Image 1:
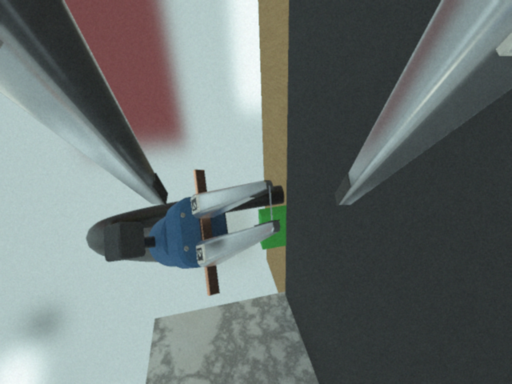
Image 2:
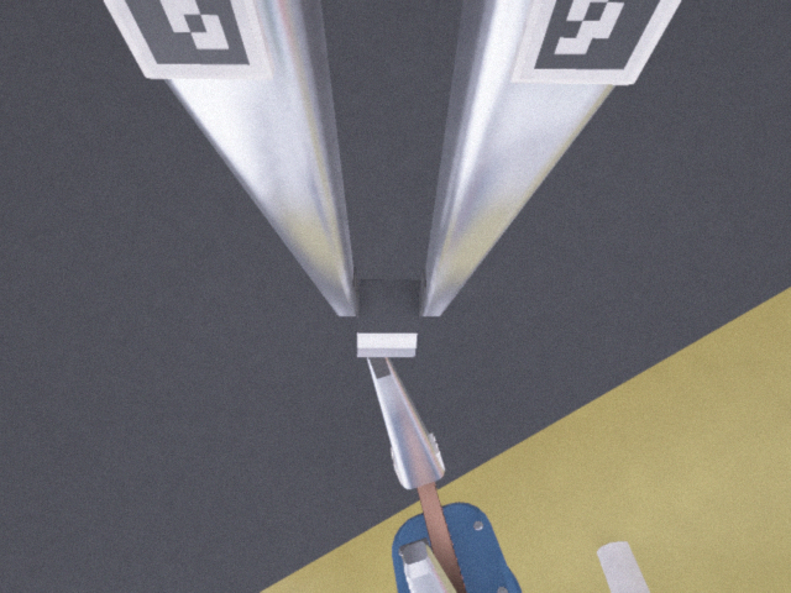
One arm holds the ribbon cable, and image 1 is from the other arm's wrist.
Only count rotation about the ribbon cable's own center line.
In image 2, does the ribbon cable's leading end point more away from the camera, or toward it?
Away

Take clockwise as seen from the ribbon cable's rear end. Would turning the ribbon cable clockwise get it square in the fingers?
Yes

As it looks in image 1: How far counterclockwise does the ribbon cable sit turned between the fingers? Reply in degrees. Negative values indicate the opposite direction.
-6

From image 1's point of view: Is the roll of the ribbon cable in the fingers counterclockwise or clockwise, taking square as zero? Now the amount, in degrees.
Clockwise, 6°
